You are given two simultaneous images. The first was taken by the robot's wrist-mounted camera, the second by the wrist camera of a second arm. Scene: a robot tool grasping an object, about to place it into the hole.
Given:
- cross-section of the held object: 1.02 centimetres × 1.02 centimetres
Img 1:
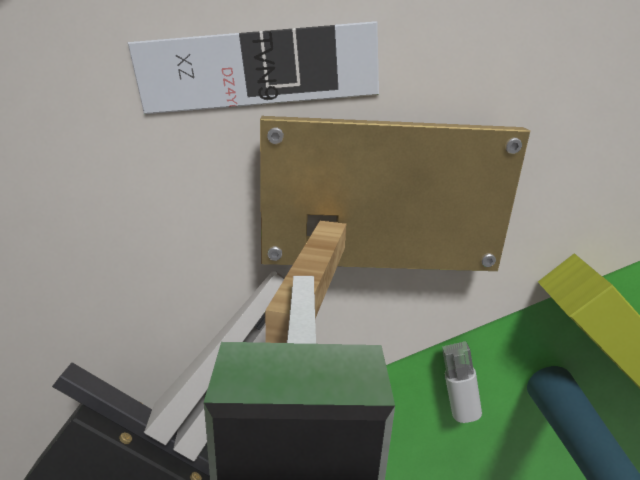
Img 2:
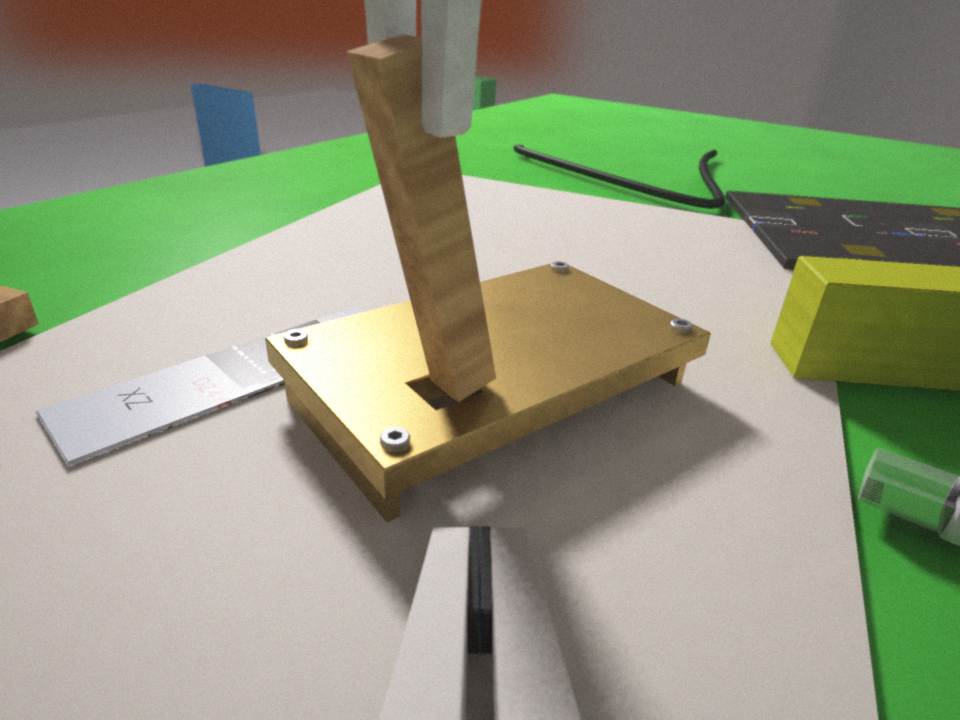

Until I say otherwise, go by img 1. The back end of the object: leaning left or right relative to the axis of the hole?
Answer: Left
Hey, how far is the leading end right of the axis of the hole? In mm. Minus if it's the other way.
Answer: +3.8
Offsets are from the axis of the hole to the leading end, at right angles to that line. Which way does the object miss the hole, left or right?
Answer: right
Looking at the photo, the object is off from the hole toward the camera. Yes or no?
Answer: No
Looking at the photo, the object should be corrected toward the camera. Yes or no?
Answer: Yes
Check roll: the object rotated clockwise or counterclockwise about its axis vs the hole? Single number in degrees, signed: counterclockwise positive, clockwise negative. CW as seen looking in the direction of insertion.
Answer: 0
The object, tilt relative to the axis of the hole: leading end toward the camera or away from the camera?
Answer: Away
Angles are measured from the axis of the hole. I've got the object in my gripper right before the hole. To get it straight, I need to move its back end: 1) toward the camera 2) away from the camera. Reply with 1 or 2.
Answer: 2
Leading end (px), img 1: [332, 234]
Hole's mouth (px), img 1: [322, 229]
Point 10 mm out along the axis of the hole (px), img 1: [322, 240]
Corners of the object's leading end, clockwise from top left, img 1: [320, 220], [346, 223], [344, 248], [319, 244]
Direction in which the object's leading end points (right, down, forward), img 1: [0.21, -0.40, 0.89]
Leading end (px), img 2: [463, 379]
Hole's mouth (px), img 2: [443, 387]
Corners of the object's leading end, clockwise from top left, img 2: [430, 380], [467, 357], [496, 378], [458, 402]
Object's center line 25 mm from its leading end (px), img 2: [442, 279]
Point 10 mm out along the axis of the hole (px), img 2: [444, 346]
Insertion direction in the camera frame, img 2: [-0.05, 0.86, 0.51]
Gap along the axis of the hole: 1.4 mm
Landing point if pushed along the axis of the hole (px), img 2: [463, 384]
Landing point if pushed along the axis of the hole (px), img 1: [332, 233]
